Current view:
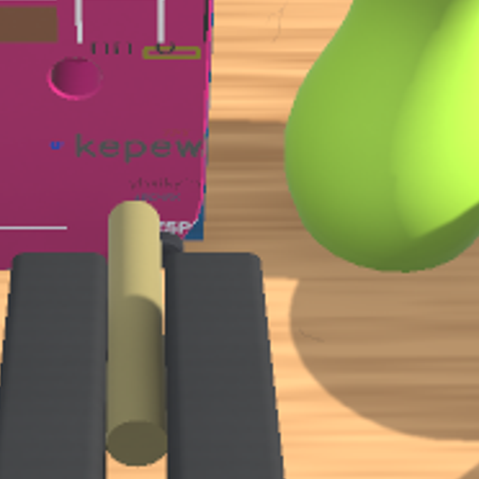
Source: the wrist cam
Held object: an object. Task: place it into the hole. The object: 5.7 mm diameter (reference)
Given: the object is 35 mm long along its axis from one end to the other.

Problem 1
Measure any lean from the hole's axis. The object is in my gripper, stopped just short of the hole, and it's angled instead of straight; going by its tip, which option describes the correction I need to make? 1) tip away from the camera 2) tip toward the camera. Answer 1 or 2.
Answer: 2
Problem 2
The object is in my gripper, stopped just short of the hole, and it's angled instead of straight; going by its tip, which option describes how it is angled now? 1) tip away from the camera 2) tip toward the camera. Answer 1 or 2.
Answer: 1
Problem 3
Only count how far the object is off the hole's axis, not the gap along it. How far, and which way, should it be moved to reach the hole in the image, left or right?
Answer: 7.2 mm left
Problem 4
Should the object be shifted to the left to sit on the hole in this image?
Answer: Yes
